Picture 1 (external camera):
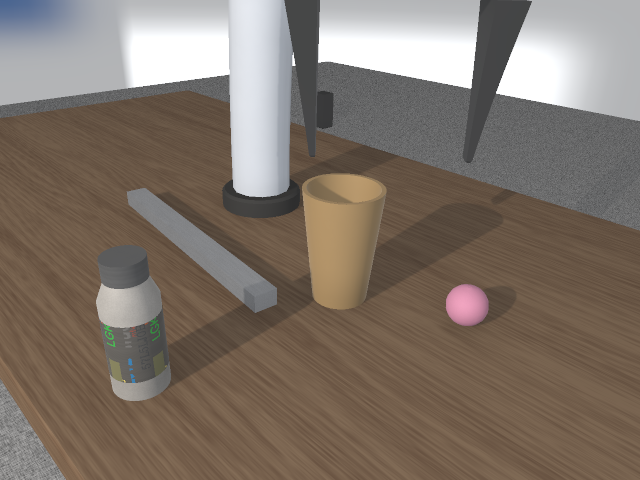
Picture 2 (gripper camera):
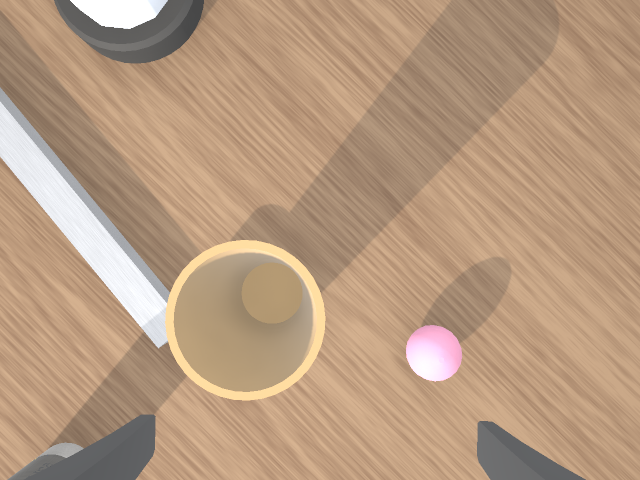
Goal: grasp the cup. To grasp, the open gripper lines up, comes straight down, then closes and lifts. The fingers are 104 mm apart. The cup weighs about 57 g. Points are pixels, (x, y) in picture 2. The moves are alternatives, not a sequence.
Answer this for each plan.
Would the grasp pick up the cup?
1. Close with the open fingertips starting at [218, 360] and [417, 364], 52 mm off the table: No.
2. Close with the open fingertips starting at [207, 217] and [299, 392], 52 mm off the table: Yes.
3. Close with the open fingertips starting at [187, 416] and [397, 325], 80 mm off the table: No.
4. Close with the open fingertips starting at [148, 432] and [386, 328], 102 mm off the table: No.
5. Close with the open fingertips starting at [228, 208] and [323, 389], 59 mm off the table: Yes.
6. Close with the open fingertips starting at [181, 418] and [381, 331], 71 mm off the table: No.
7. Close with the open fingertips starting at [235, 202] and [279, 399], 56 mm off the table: Yes.
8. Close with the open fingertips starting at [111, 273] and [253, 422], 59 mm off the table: No.
